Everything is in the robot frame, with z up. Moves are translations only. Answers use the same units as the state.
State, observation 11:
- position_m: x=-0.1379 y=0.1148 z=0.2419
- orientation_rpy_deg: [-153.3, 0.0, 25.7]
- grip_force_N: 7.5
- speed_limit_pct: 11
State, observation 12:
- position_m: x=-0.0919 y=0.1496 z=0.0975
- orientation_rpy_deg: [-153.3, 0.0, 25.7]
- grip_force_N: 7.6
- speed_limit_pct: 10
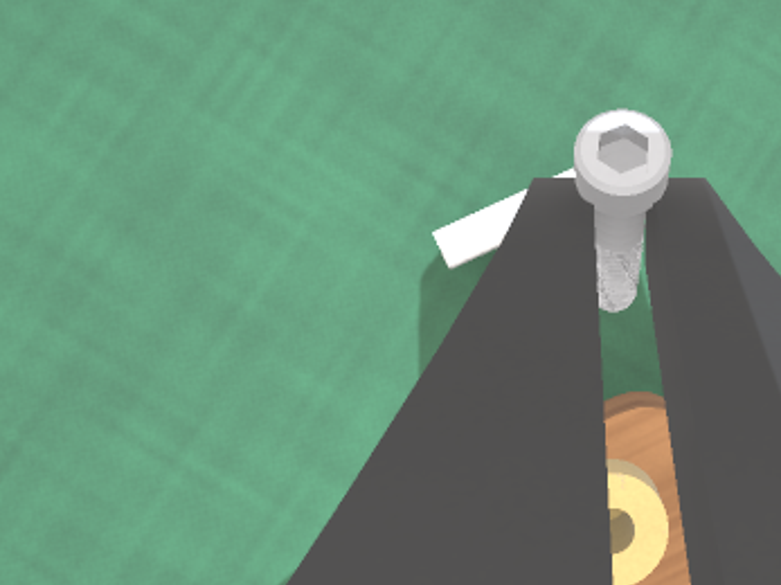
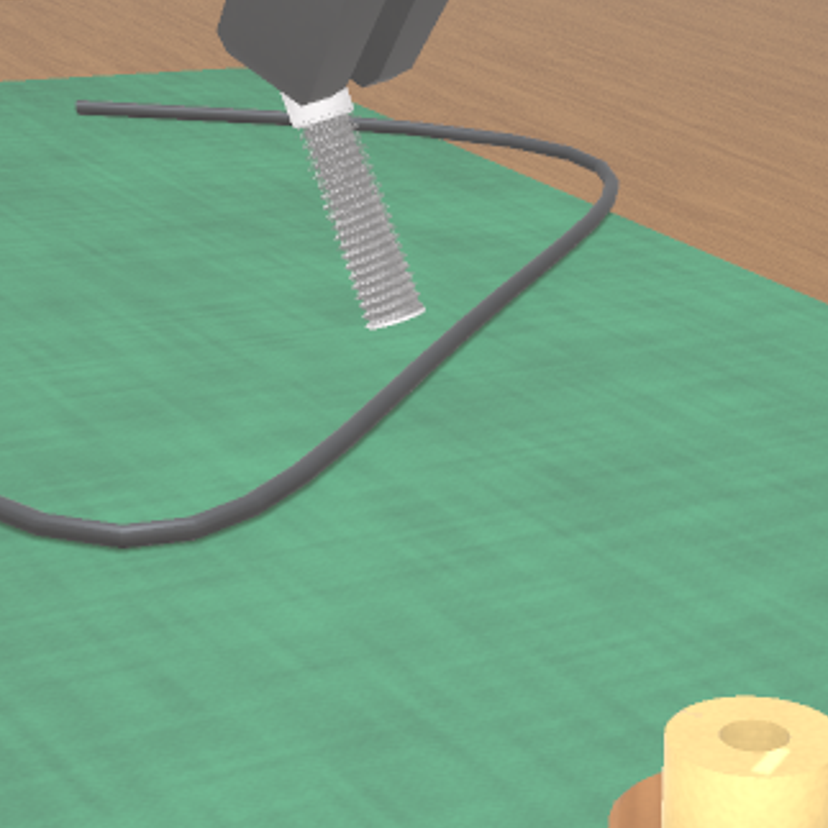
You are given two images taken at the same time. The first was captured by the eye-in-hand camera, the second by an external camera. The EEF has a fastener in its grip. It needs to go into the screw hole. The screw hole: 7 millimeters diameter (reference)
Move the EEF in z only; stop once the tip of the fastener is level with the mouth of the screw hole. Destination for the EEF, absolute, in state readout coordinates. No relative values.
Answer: x=-0.0919 y=0.1496 z=0.0614
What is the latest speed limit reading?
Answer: 10%
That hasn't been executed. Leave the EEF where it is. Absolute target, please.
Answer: x=-0.0919 y=0.1496 z=0.0975
